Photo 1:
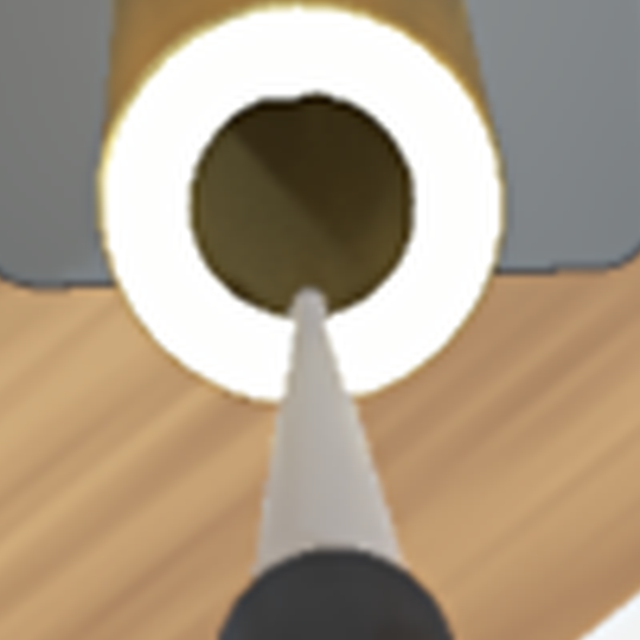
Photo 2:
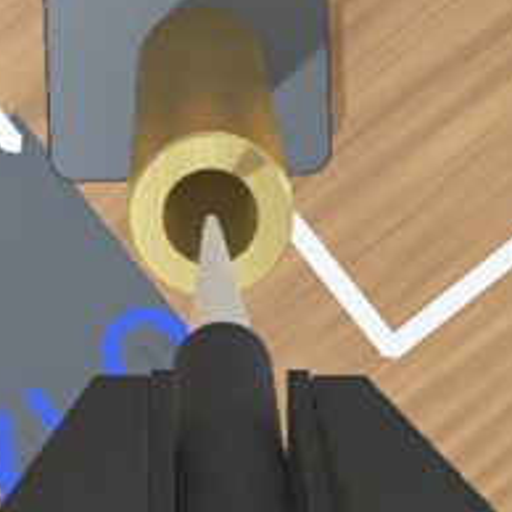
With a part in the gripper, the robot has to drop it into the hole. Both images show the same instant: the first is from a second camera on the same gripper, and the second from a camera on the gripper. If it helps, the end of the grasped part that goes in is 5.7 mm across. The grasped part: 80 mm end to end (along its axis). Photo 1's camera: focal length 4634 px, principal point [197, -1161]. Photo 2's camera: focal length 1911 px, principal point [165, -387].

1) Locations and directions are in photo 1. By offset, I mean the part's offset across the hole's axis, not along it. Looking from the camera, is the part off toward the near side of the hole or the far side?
Far side

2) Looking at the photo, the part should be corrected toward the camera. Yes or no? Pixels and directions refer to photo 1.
Yes
